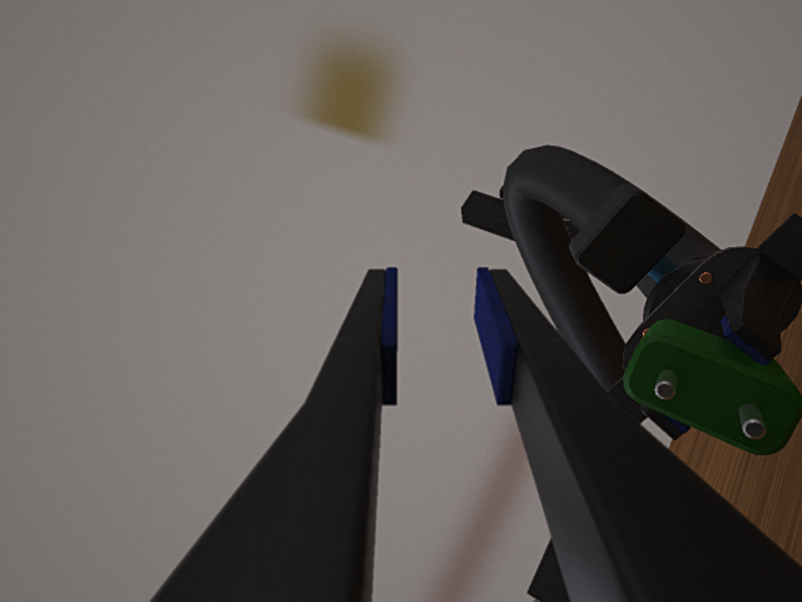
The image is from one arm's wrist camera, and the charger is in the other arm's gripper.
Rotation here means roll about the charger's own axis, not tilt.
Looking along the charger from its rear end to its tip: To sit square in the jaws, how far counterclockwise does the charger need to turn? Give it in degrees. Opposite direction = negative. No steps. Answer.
20

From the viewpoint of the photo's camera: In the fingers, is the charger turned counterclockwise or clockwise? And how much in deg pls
counterclockwise, 20 degrees

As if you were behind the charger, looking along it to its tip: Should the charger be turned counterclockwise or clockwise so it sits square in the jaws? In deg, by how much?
counterclockwise, 20 degrees
